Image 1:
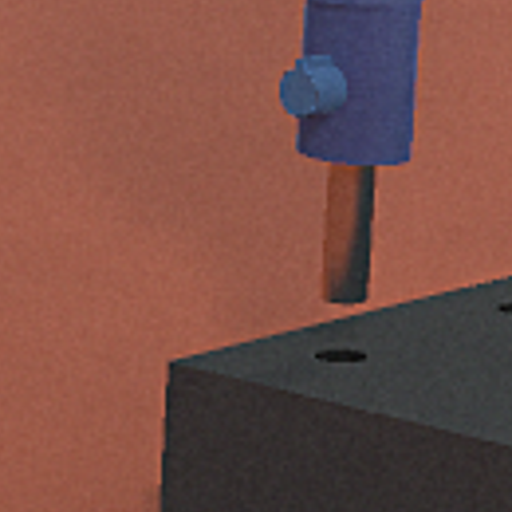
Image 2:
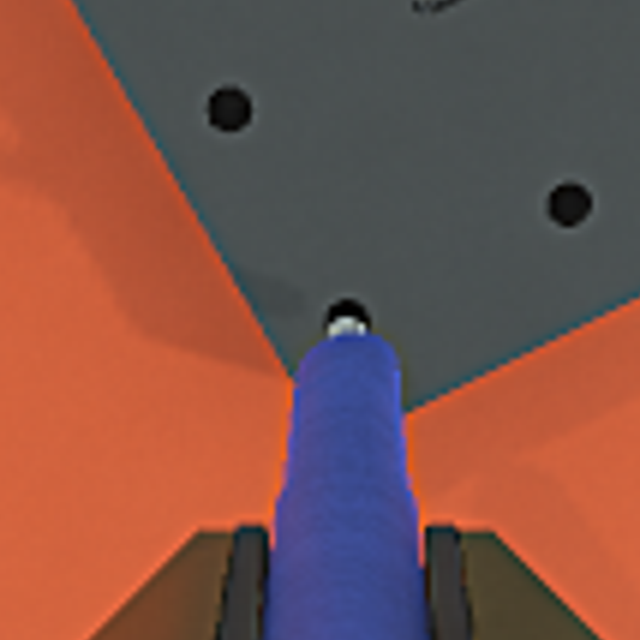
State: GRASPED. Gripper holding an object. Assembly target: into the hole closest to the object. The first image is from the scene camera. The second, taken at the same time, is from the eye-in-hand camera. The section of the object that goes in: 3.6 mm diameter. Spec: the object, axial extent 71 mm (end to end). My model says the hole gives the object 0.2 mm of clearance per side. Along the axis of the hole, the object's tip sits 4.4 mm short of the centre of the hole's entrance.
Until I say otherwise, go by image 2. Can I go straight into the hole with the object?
Yes. It's lined up and straight, so push it straight in.
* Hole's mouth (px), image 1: [340, 355]
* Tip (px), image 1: [344, 299]
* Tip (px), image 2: [347, 335]
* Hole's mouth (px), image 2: [347, 321]
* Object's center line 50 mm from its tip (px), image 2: [345, 567]
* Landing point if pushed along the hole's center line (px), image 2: [347, 321]
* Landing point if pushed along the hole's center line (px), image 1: [340, 355]
